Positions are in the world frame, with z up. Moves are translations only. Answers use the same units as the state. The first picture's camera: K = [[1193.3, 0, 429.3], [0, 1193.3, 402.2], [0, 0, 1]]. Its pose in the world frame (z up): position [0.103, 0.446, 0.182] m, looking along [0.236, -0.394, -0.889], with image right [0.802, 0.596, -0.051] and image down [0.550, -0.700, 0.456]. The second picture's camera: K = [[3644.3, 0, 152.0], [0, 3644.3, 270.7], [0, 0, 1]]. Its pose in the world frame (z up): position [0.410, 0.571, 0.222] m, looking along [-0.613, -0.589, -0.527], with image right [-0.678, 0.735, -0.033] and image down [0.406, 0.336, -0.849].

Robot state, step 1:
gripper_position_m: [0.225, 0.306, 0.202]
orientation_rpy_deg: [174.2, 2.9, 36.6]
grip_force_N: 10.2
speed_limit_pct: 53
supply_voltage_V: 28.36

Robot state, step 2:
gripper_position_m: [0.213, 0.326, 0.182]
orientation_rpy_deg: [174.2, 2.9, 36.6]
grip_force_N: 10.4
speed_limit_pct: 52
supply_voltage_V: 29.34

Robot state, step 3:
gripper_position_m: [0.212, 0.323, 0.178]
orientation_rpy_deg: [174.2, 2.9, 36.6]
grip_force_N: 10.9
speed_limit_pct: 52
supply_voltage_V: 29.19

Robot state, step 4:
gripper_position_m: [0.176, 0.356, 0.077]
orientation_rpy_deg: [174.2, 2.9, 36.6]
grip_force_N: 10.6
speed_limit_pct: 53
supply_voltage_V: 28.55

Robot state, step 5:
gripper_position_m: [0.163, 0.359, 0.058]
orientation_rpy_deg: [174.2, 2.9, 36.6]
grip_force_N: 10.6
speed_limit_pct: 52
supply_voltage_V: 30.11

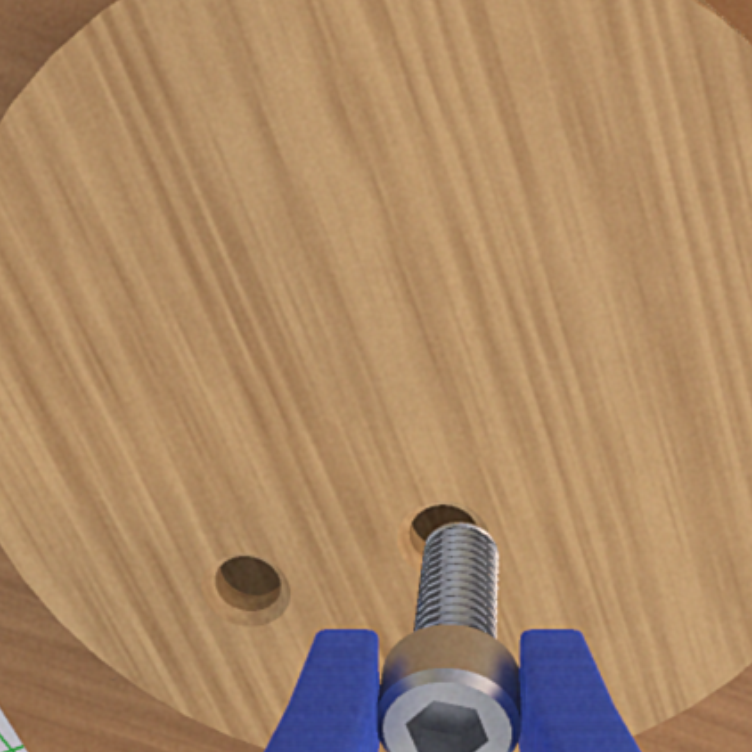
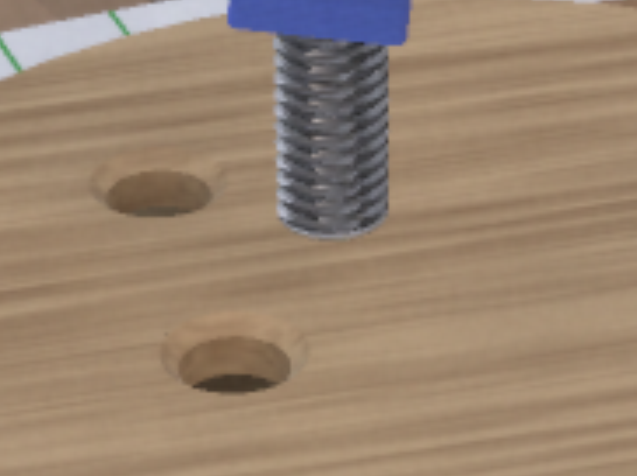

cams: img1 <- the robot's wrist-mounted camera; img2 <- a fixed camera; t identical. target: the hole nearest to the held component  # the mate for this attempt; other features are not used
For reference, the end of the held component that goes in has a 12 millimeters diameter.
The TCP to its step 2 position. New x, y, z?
[0.213, 0.326, 0.182]
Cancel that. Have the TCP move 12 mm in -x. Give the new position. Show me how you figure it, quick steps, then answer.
Now at [0.163, 0.359, 0.058]
Move by [-0.012, 0.000, 0.000]
x: 0.163 - 0.012 = 0.151
y: 0.359 + 0.000 = 0.359
z: 0.058 + 0.000 = 0.058
=> [0.151, 0.359, 0.058]
